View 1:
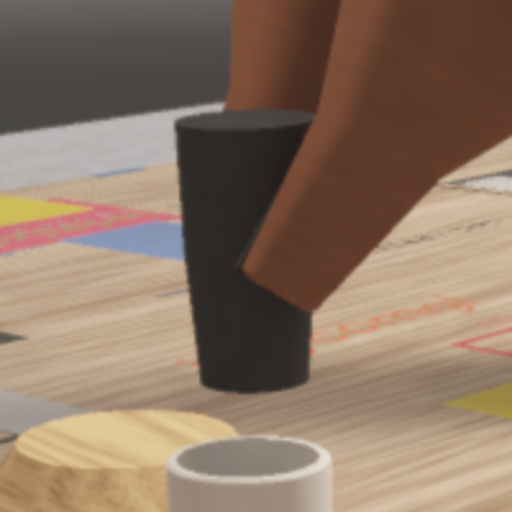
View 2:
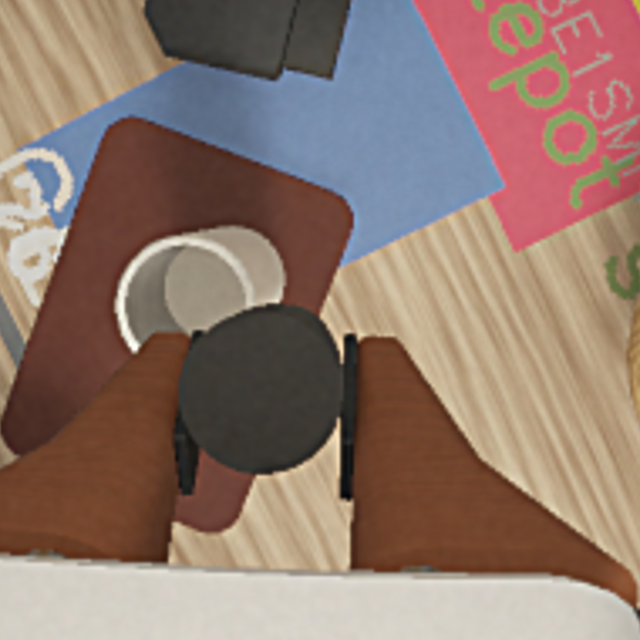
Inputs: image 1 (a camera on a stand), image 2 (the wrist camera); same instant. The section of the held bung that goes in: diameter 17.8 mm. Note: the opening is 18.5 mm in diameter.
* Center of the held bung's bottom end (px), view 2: x=285, y=355
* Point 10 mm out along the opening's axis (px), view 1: x=245, y=381
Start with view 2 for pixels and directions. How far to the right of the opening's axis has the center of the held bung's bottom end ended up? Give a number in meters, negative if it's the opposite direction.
+0.015
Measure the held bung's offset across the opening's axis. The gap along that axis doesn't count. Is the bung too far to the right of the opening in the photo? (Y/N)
Y
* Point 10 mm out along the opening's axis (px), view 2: x=174, y=312
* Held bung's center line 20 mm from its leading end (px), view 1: x=249, y=234
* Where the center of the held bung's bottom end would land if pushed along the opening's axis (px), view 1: x=256, y=423
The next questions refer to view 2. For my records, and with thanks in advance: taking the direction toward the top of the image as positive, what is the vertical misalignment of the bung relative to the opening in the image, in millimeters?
-6 mm
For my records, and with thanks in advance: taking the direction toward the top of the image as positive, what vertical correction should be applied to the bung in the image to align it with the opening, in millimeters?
+6 mm
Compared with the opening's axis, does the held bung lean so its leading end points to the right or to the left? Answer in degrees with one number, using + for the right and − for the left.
+0.7
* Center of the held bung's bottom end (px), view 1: x=254, y=379
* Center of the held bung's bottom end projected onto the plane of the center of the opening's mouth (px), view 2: x=288, y=350
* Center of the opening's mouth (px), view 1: x=247, y=457
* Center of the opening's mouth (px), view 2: x=185, y=306
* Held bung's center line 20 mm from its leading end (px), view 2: x=272, y=375
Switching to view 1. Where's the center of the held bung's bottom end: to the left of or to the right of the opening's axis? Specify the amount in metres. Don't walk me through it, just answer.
Right, 0.001 m
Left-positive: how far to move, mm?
1 mm
